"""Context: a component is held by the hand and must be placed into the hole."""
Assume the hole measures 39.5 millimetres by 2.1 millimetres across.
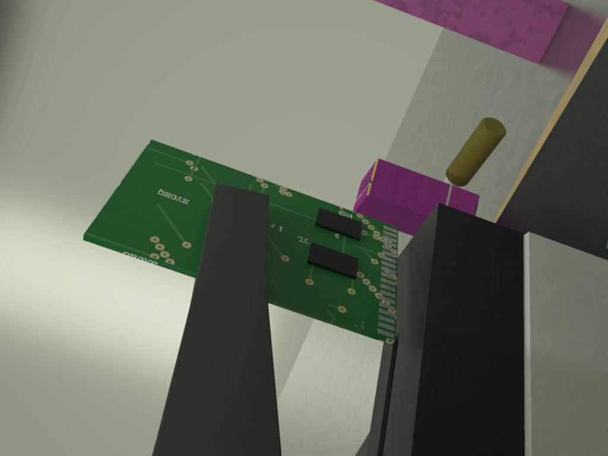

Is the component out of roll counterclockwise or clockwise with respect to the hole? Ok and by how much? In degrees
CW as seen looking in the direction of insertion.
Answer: counterclockwise, 15 degrees
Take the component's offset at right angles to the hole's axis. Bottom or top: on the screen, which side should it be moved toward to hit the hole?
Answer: bottom
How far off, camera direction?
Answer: 17 mm too far from the camera.
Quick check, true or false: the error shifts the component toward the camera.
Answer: False
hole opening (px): (384, 425)
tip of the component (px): (396, 280)
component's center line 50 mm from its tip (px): (188, 207)
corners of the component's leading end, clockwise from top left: (398, 227), (395, 340), (392, 345), (396, 232)
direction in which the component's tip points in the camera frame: [0.94, 0.33, 0.08]
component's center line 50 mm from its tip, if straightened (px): (188, 207)
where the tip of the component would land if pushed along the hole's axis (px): (403, 282)
